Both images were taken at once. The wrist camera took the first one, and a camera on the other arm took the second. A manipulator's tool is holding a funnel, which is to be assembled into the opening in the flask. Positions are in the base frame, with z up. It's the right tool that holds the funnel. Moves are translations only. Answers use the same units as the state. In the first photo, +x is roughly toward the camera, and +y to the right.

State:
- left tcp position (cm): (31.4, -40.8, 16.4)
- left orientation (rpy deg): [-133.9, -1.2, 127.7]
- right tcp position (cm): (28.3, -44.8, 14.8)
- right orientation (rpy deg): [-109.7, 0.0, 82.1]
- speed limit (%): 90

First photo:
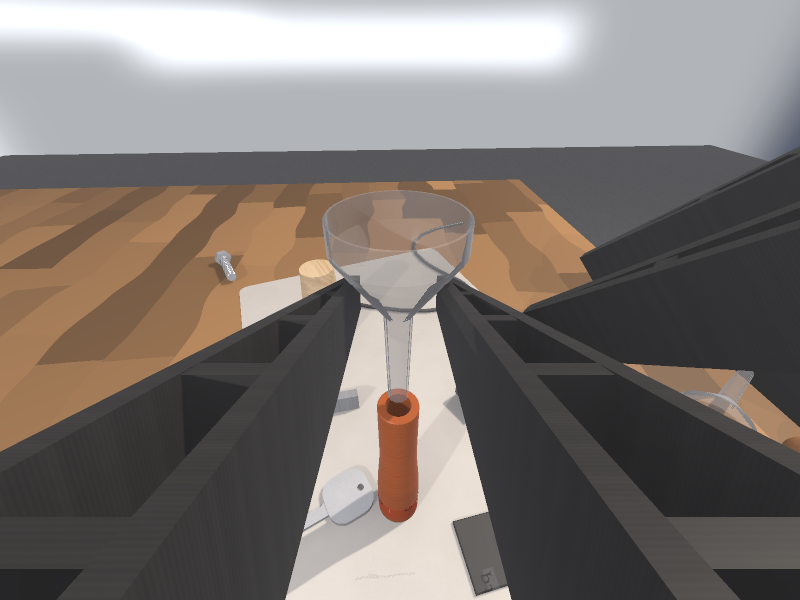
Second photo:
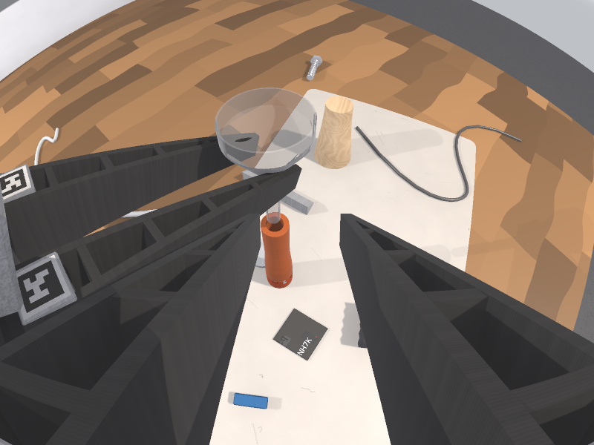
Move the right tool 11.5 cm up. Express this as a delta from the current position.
(0.0, 0.0, 11.5)
